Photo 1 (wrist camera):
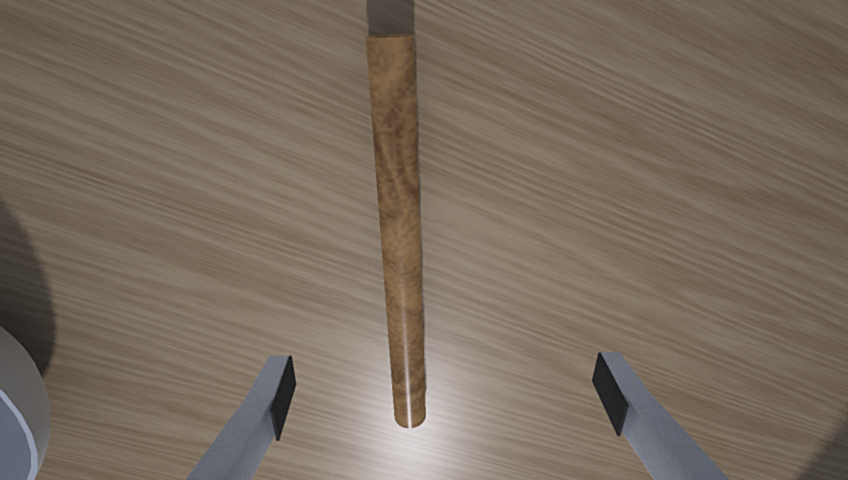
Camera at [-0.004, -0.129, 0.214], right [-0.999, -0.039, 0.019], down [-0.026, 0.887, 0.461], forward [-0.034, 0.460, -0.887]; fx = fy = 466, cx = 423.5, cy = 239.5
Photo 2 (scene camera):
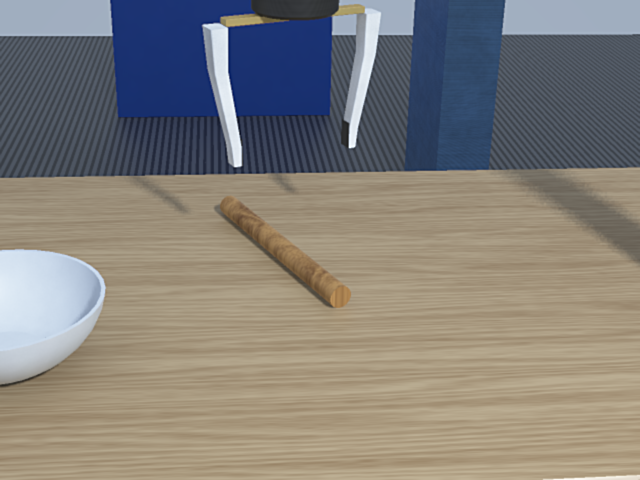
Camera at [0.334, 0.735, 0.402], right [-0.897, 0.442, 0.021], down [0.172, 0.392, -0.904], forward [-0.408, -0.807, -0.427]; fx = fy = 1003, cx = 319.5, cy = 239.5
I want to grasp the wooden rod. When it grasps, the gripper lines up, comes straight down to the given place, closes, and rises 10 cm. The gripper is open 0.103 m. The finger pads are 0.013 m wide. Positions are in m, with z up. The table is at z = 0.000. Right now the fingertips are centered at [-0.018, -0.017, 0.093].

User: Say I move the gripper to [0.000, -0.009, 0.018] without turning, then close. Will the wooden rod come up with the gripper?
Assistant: No.

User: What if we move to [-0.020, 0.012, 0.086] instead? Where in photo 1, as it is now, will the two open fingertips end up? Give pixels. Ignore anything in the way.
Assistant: [309, 414] and [577, 411]

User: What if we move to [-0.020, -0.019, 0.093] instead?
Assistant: [297, 366] and [599, 363]
